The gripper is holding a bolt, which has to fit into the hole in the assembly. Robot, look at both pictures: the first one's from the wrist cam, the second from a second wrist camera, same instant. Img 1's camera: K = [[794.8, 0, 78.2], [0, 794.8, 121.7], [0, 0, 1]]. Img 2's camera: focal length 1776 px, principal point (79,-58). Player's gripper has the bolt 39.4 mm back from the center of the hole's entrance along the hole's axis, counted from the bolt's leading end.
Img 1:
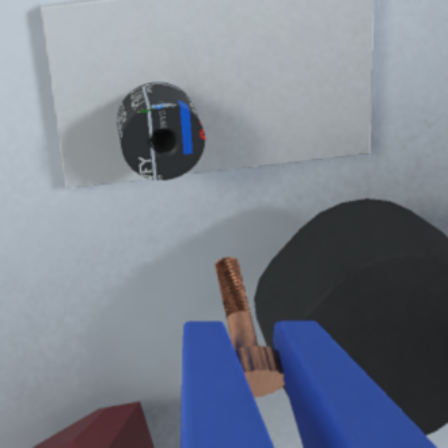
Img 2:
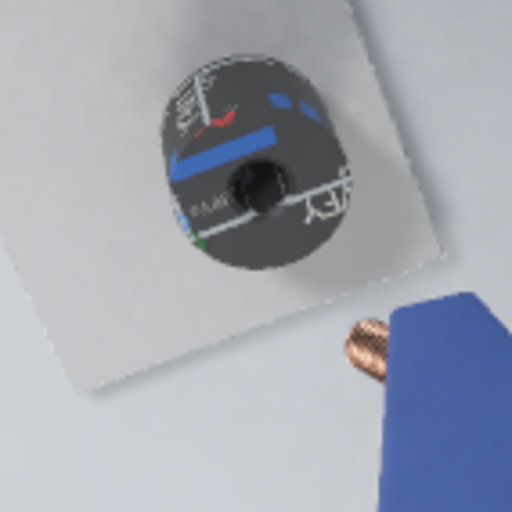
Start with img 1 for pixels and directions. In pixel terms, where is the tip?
(226,262)
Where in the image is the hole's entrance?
(163,142)
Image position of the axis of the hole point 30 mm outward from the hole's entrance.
(184,213)
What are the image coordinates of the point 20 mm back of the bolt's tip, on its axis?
(252,379)
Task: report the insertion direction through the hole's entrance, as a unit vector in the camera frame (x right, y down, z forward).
[-0.02, -0.38, 0.92]
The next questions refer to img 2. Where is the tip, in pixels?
(365,342)
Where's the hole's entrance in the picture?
(261,189)
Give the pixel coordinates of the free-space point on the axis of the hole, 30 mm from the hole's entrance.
(311,354)
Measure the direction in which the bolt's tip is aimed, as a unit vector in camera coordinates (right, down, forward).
[-0.42, -0.13, 0.90]
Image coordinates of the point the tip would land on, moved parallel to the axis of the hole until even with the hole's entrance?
(287,125)
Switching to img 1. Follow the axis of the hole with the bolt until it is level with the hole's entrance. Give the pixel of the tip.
(190,159)
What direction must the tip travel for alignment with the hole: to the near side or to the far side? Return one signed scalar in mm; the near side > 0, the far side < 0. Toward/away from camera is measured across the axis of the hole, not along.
5.6
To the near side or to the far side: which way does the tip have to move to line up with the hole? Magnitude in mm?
near side, 5.6 mm
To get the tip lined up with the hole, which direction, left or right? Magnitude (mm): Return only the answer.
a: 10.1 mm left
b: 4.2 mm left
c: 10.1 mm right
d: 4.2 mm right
b
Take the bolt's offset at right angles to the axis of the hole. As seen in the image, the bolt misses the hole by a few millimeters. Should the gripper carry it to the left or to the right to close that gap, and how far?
To the left, 4.2 mm
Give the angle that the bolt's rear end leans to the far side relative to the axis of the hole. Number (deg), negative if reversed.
24
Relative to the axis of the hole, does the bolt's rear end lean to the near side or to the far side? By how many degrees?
far side, 24°
